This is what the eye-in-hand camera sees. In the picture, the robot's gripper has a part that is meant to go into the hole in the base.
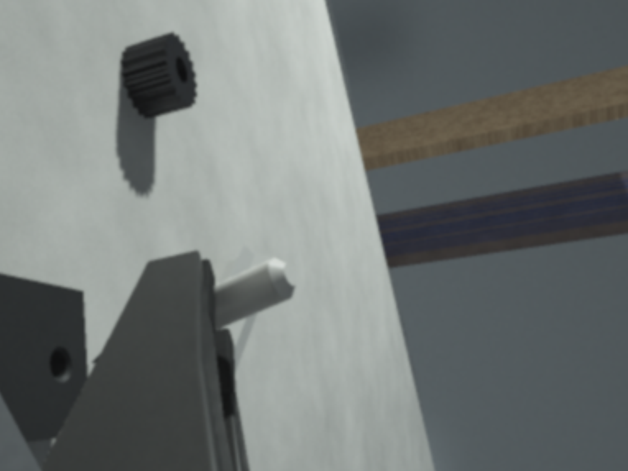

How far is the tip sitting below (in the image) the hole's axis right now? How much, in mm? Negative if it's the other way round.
0.4
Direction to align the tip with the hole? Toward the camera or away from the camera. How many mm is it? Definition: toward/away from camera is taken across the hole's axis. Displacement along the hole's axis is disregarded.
2.7 mm away
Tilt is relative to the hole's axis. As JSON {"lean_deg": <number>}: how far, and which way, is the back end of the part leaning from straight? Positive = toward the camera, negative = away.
{"lean_deg": 10}
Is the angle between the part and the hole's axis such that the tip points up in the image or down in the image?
Down
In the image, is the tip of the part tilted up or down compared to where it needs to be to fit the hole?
down
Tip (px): (92, 362)
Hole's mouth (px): (61, 364)
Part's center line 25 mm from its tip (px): (174, 326)
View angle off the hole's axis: 53°
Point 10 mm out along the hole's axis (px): (96, 360)
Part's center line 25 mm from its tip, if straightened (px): (190, 351)
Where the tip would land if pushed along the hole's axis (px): (54, 366)
